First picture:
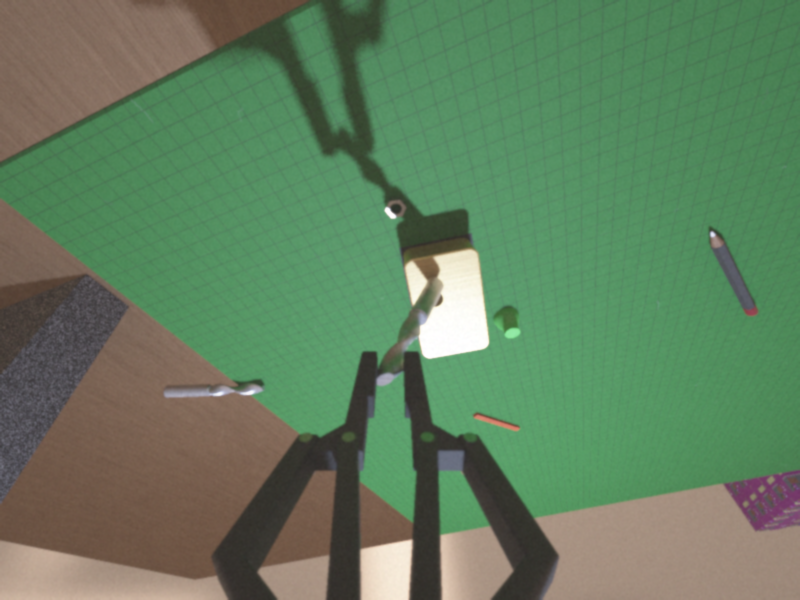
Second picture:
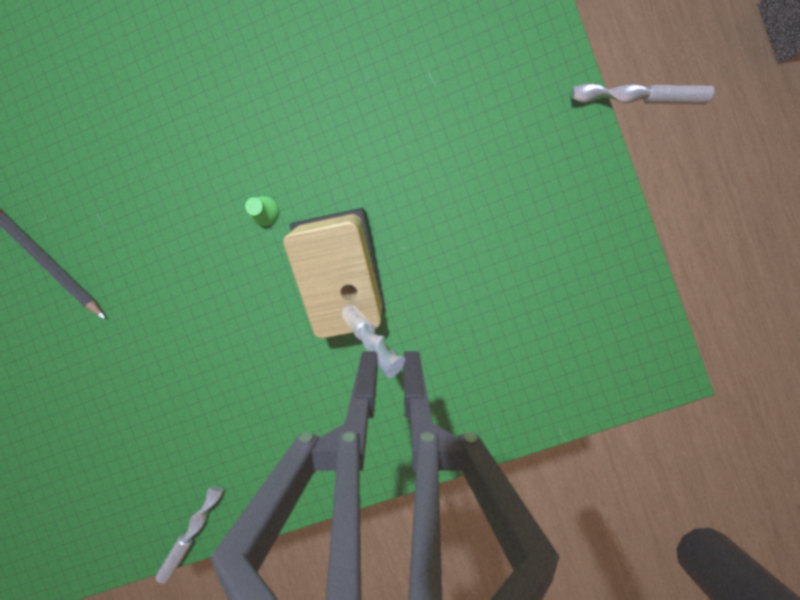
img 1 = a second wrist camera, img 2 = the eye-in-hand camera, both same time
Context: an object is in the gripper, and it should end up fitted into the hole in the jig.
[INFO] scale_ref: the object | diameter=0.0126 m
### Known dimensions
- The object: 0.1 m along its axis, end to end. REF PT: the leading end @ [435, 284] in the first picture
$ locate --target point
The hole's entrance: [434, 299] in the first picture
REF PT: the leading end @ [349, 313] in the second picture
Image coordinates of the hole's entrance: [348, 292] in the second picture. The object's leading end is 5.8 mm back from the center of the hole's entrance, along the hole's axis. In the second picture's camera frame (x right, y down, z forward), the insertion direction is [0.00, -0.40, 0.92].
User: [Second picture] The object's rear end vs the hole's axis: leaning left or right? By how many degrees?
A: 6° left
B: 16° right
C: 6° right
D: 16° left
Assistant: B
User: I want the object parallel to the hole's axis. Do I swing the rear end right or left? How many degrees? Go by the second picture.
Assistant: Left, 16°
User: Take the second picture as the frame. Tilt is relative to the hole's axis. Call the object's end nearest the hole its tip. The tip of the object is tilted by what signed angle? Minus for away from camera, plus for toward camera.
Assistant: -15°
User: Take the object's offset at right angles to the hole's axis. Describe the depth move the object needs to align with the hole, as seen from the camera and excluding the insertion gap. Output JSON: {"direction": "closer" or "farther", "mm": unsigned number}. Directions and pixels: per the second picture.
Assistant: {"direction": "closer", "mm": 13.1}
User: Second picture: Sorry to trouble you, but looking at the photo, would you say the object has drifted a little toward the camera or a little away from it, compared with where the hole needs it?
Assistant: away
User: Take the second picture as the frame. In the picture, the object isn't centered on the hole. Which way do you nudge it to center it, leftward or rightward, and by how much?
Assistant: Leftward, 5.0 mm
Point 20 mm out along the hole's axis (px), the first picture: [437, 310]
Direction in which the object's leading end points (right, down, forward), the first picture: [0.34, -0.51, 0.79]
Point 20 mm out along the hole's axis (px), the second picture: [345, 303]
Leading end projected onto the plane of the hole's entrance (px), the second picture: [350, 309]
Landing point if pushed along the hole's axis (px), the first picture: [434, 281]
